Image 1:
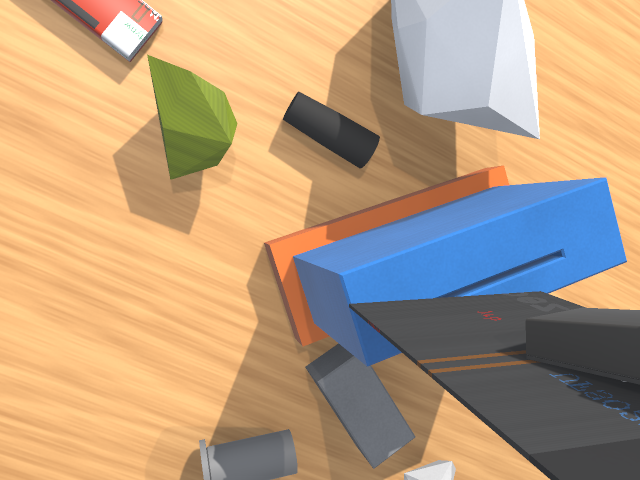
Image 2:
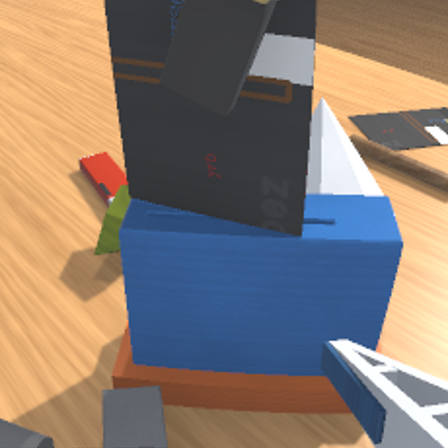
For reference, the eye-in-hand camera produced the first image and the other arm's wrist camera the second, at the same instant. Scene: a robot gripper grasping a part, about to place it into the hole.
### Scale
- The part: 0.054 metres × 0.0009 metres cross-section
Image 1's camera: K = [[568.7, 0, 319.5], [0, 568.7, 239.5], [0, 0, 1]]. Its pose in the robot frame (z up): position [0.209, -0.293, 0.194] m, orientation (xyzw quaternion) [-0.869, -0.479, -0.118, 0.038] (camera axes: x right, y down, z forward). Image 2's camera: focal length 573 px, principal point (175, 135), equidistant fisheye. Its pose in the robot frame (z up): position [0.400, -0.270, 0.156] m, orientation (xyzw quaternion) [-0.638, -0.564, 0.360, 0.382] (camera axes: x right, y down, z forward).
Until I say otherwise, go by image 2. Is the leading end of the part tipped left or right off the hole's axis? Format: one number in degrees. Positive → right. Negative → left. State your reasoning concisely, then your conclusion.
Leading end at (211, 216)
30 mm back along its center line: (208, 127)
If it were straight, that would be at (211, 123)
The difference has a component of 3.2 px left
At about 3.79 px/mm, that's 3.2 / 3.79 = 0.8 mm
Its back end leans asin(0.8 / 30) = 2° that way, so its leading end points right
Final answer: 2
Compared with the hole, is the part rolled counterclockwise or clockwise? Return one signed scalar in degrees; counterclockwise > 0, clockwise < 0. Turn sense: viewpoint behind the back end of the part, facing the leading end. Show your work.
Across its leading end, its midline runs from (134, 198) to (296, 235)
Matched to the hole, that would run from (125, 212) to (299, 218)
So it's rolled about 16° clockwise
Final answer: -16
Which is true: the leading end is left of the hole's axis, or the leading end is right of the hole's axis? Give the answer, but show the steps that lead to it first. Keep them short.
Leading end at (211, 216), hole at (240, 218)
Gap along the axis ≈ 0.2 mm
Pushed straight in, it lands at (211, 217)
Its miss has a component of 28.3 px left
Scale that way ≈ 3.43 px/mm
Offset = 28.3 / 3.43 = 8.3 mm
Final answer: left
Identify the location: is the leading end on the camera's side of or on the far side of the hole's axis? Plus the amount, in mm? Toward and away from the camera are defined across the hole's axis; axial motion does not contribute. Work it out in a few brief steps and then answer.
Image 2: leading end at (211, 216), hole at (240, 218)
Image 1: leading end at (448, 298), hole at (476, 287)
Let g be the gap along the axis, d the offset away from image 2's camera, and s the offset to the right in image 2
s ≈ -8.2 mm
In image 2 it looks 0.3 mm out along the axis: 0.82 g + 0.57 d + 0.02 s = 0.3
In image 1 it looks -5.9 mm out along the axis: 0.5 g - 0.5 d + 0.7 s = -5.9
Solving: g = 0.2 mm, d = 0.5 mm
Final answer: far side, 0.5 mm
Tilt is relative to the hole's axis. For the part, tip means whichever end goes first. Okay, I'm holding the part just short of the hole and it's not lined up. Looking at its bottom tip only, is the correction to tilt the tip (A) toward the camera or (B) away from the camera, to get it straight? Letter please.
A
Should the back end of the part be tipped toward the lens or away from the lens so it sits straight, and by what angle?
Away from the lens, 5°
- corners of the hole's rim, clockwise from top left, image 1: (382, 320), (560, 251), (562, 257), (384, 326)
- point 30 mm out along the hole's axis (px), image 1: (548, 305)
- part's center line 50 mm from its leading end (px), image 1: (581, 366)
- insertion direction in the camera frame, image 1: [-0.24, -0.05, 0.97]
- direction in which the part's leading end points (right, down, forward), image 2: [0.06, 0.85, 0.52]
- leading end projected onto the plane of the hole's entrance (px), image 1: (448, 298)
